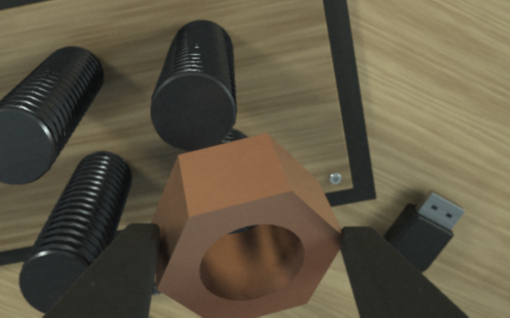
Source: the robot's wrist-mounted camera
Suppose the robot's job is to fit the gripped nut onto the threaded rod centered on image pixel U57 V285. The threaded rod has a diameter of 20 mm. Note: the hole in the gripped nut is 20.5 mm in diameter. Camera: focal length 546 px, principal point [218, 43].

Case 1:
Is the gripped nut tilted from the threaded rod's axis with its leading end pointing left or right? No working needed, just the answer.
Left

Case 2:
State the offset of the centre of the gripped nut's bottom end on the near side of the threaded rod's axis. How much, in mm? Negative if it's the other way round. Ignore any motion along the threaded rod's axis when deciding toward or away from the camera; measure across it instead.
+38

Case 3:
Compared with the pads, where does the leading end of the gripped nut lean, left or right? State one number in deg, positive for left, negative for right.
+11

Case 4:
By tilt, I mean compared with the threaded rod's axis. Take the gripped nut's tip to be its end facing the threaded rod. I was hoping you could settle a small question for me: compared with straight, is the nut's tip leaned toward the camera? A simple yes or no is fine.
Yes

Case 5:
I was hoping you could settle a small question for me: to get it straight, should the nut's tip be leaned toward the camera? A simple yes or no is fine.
No

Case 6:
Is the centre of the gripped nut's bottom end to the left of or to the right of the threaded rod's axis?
Right

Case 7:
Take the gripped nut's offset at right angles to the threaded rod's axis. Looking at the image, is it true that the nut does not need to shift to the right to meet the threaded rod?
Yes

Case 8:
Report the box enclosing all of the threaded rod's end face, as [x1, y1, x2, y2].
[20, 253, 93, 316]

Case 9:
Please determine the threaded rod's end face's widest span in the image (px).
74 px

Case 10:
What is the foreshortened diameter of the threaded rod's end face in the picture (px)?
62 px

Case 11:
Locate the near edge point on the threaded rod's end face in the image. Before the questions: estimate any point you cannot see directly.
[63, 254]

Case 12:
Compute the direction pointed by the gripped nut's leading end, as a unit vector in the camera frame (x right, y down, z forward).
[-0.17, -0.47, 0.87]

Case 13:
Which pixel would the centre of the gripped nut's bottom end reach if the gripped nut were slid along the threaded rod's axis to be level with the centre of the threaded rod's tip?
[234, 180]

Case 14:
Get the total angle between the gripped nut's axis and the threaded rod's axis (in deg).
17 deg
